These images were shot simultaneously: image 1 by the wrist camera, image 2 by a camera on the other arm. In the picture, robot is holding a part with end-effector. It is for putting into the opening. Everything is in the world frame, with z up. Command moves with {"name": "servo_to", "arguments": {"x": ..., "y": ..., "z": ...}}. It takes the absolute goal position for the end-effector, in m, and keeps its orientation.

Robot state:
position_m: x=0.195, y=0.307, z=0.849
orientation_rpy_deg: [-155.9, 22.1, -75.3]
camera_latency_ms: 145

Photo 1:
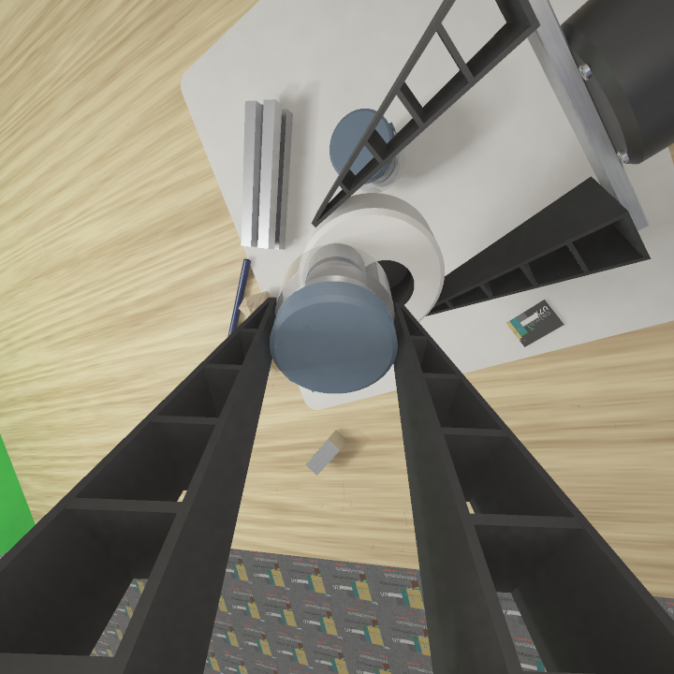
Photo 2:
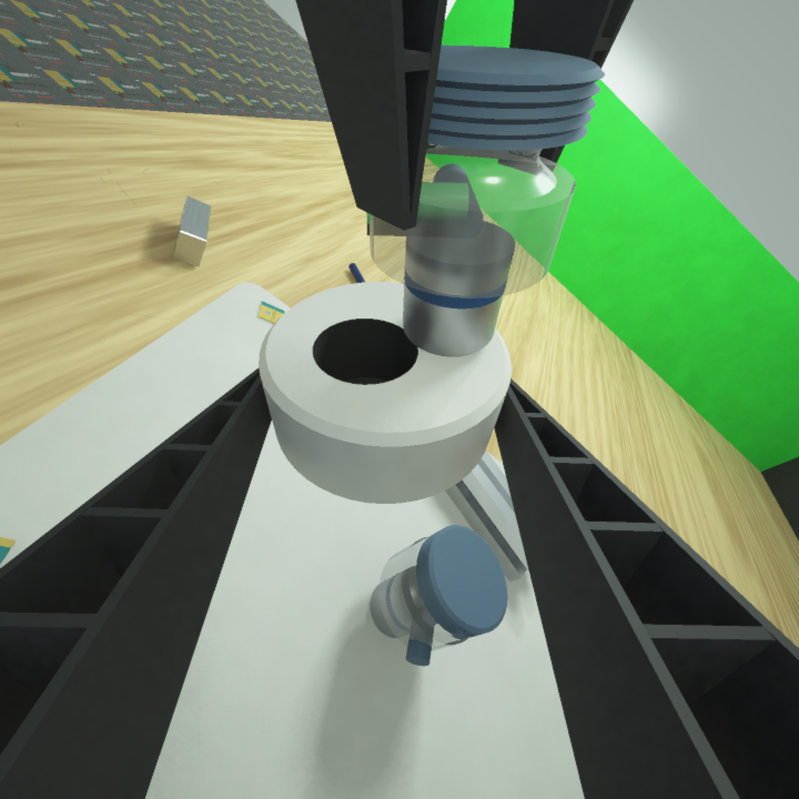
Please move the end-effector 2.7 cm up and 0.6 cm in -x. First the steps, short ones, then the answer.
Now at x=0.195, y=0.307, z=0.849
Move by x=-0.006, y=0.000, z=0.027
x: 0.195 - 0.006 = 0.189
y: 0.307 + 0.000 = 0.307
z: 0.849 + 0.027 = 0.876
Answer: {"name": "servo_to", "arguments": {"x": 0.189, "y": 0.307, "z": 0.876}}
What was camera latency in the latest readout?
145 ms
